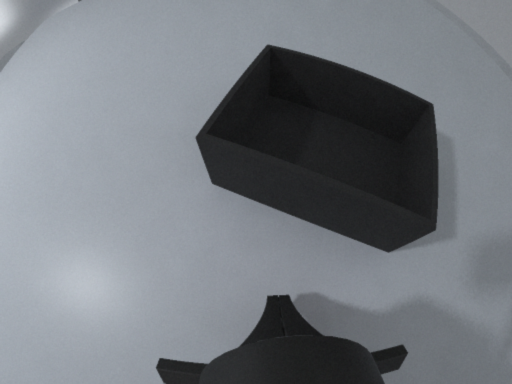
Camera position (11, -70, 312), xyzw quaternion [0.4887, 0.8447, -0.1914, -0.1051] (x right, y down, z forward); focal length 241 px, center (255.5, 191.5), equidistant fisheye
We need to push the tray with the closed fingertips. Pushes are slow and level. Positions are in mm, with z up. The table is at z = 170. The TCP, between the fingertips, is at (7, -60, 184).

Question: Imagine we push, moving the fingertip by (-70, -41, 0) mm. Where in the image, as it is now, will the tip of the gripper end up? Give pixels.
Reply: (273, 163)

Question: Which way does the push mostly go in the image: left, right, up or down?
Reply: up

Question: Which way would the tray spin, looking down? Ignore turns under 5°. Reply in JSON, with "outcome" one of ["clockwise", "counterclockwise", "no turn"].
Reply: {"outcome": "clockwise"}
